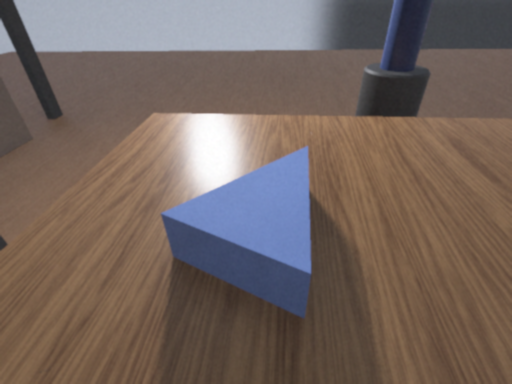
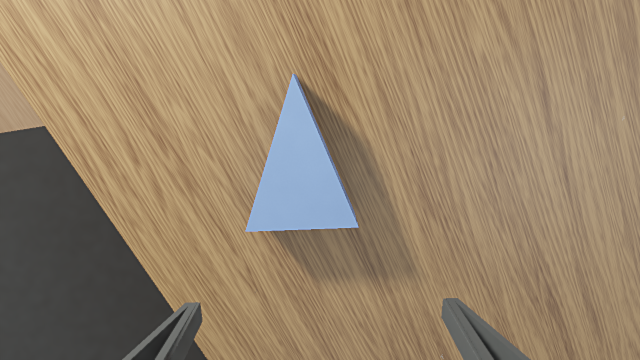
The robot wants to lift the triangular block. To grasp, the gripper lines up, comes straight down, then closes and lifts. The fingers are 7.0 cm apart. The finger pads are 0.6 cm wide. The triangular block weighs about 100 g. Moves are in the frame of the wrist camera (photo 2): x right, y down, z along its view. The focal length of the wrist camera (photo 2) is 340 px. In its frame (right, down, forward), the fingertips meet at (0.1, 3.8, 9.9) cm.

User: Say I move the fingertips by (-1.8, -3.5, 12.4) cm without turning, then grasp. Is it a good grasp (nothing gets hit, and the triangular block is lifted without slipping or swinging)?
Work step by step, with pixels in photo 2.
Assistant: Open fingertips: (240, 184) and (346, 182)
Their height above the table: 2.4 cm
Way in: clear.
The fingers overlap it by 0.6 cm from their tips.
Width at the pads: 5.4 cm
Once gripped, the pads press on it about 20° from head-on.
Weight: about 100 g
Center of mass: (300, 175), 0.3 cm horizontally from the middle of where it's gripped
The pads can hold that.
Answer: Yes
